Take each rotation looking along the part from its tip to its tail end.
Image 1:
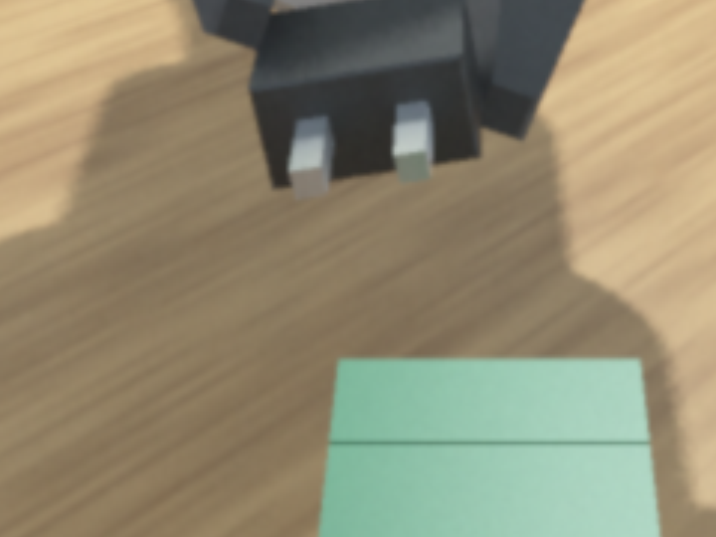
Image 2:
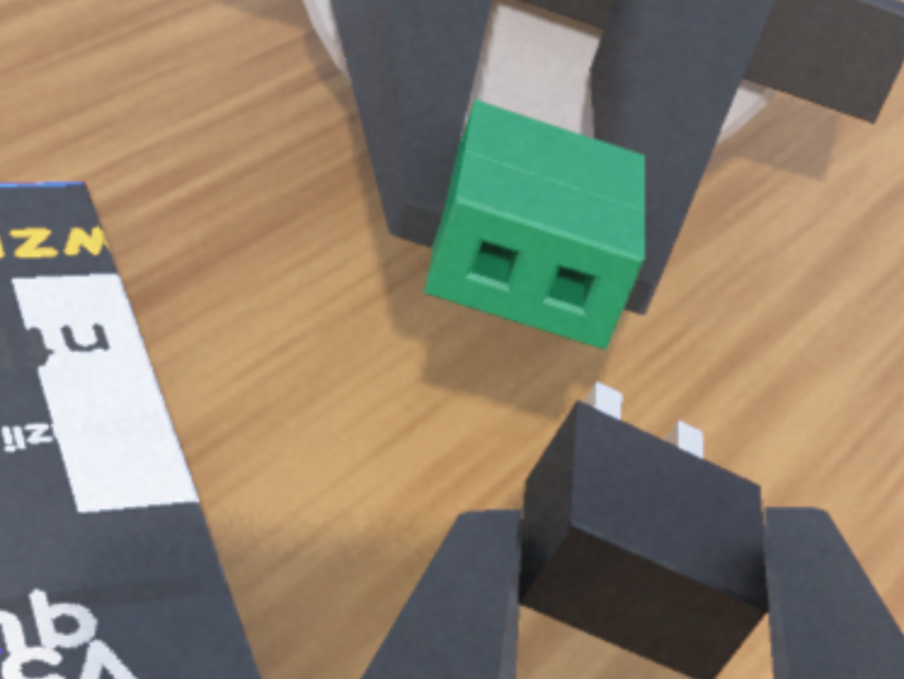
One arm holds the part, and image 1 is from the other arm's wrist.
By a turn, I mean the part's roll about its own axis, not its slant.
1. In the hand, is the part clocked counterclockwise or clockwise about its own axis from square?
Counterclockwise
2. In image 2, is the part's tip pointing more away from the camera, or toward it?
Away
